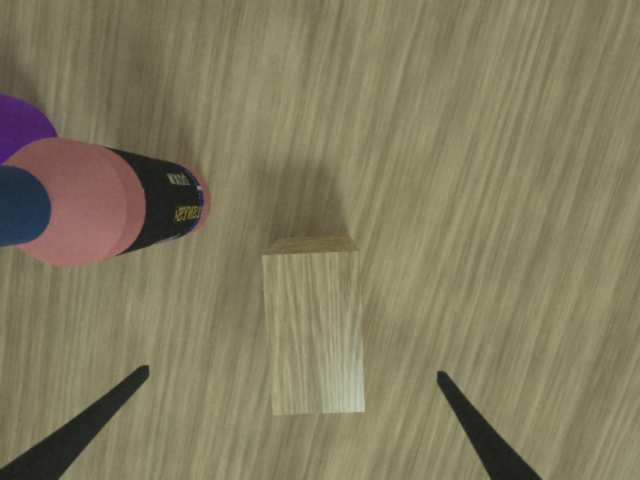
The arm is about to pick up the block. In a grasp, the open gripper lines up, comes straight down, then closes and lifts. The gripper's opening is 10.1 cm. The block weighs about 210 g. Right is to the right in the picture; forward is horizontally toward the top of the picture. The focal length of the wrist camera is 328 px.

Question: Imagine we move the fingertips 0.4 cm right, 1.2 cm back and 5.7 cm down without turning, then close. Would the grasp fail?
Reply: Yes.
